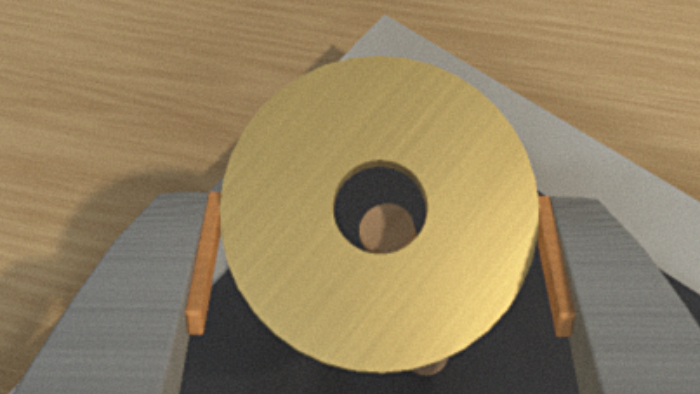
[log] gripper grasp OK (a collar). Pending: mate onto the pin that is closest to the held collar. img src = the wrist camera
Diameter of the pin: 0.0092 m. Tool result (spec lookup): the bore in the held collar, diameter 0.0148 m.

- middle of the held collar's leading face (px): x=379, y=212
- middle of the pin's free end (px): x=386, y=228
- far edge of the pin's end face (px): x=378, y=205
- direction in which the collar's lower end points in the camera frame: [-0.04, 0.31, 0.95]
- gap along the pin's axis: 10.3 mm
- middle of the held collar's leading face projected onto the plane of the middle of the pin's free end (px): x=388, y=240
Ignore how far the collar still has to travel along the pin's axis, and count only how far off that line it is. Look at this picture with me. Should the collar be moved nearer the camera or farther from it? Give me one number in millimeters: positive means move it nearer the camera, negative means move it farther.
-2.4 mm
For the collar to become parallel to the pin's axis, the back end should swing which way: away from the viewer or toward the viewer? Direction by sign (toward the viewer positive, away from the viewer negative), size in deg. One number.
-19
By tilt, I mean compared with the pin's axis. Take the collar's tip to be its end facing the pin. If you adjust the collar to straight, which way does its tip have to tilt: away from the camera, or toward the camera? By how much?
Toward the camera, 19 degrees
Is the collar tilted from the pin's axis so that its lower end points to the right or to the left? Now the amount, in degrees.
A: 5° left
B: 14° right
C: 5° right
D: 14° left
A
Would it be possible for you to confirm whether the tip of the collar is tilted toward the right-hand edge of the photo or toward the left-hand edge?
It is tilted toward the left-hand edge.
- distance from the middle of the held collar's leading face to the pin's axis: 2.4 mm
